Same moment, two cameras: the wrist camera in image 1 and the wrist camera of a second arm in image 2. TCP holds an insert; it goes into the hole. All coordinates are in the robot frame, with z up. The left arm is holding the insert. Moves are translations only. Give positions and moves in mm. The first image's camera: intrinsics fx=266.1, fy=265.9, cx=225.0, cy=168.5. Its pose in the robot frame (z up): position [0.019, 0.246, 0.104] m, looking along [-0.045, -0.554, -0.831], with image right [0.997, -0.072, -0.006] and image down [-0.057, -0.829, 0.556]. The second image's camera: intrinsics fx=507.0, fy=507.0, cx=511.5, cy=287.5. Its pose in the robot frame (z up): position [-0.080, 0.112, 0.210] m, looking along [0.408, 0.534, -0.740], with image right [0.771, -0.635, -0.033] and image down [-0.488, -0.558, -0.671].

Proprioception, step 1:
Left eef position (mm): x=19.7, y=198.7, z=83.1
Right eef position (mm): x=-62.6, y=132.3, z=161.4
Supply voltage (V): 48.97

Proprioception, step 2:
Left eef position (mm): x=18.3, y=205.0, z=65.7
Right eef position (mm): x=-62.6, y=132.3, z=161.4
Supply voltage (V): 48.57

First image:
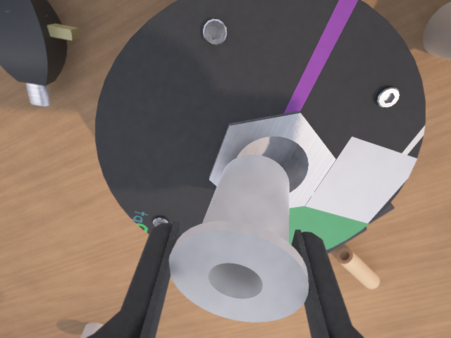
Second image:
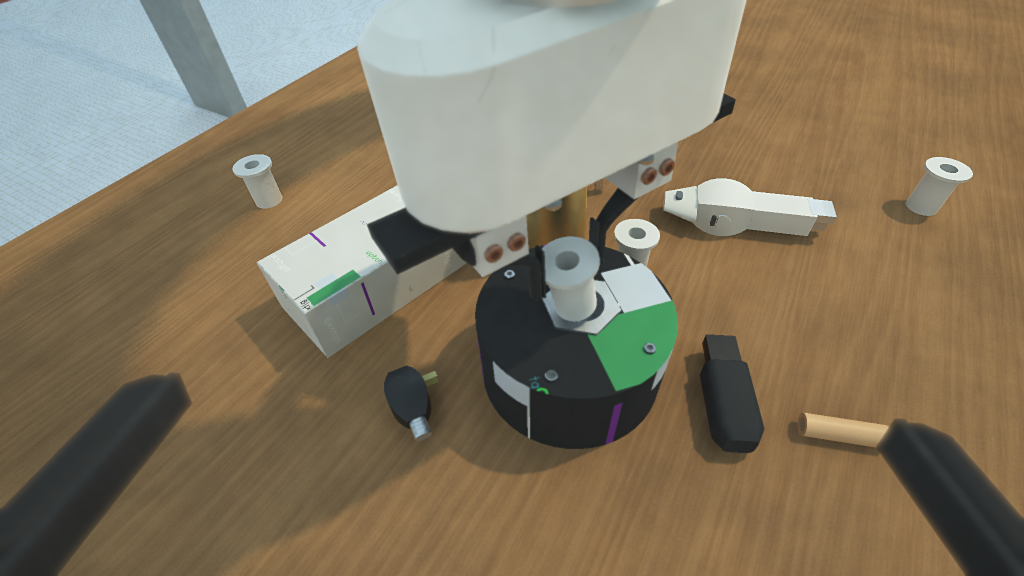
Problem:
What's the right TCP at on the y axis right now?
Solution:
132.3
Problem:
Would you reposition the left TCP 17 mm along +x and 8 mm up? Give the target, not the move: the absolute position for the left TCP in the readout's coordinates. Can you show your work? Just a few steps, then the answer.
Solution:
Now at x=18.3, y=205.0, z=65.7
Move by x=17.0, y=0.0, z=8.0
x: 18.3 + 17.0 = 35.3
y: 205.0 + 0.0 = 205.0
z: 65.7 + 8.0 = 73.7
Answer: x=35.3, y=205.0, z=73.7
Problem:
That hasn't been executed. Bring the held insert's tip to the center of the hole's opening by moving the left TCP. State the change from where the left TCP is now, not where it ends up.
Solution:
x=4.8, y=1.1, z=-4.7
